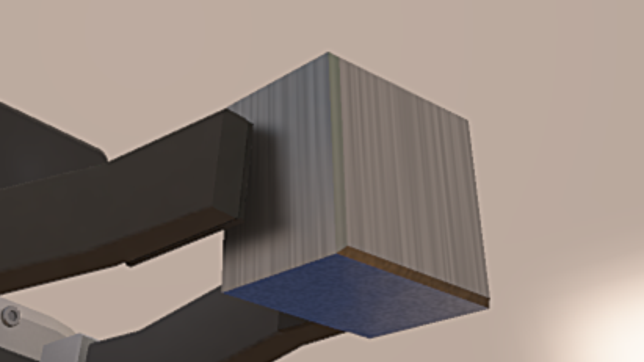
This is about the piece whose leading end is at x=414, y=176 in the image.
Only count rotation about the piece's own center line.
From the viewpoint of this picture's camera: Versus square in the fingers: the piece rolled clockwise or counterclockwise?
Counterclockwise
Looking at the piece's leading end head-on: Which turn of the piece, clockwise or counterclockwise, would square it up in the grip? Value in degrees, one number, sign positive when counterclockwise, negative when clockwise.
-6
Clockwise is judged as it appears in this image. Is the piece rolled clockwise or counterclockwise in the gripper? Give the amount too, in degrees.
6 deg counterclockwise
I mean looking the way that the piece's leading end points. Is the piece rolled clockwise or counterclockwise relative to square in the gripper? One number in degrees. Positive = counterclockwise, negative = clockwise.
-6
